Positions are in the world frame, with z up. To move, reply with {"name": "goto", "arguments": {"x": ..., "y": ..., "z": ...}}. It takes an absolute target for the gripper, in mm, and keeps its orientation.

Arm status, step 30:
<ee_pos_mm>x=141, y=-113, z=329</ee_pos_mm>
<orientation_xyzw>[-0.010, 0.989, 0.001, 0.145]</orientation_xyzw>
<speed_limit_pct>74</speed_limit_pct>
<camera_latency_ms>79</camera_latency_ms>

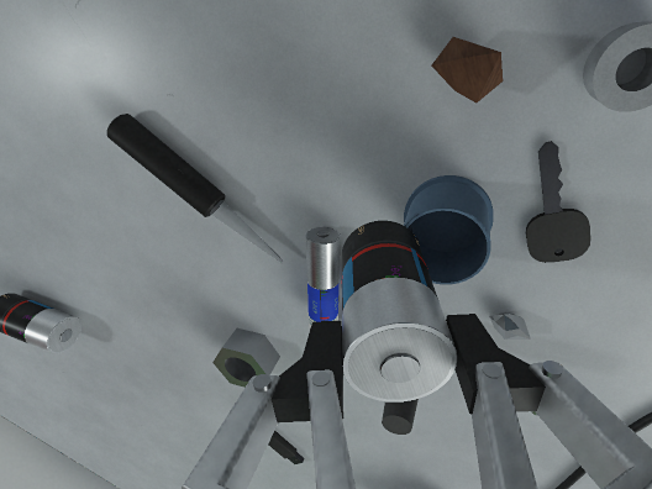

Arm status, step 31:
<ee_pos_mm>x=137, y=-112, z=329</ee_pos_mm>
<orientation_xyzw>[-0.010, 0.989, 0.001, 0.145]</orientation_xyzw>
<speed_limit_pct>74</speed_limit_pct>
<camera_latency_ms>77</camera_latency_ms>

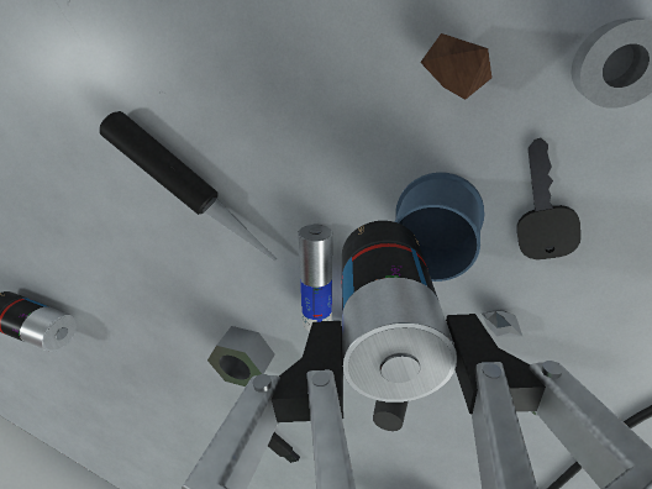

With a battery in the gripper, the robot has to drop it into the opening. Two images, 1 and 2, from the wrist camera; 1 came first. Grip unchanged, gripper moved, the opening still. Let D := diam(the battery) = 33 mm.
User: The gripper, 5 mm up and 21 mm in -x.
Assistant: {"name": "goto", "arguments": {"x": 116, "y": -112, "z": 334}}
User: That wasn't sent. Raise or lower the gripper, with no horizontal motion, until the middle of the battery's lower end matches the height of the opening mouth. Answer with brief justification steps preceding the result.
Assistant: Now at x=137, y=-112, z=329
Move by x=0, y=0, z=-9
x: 137 + 0 = 137
y: -112 + 0 = -112
z: 329 - 9 = 320
Final answer: {"name": "goto", "arguments": {"x": 137, "y": -112, "z": 320}}
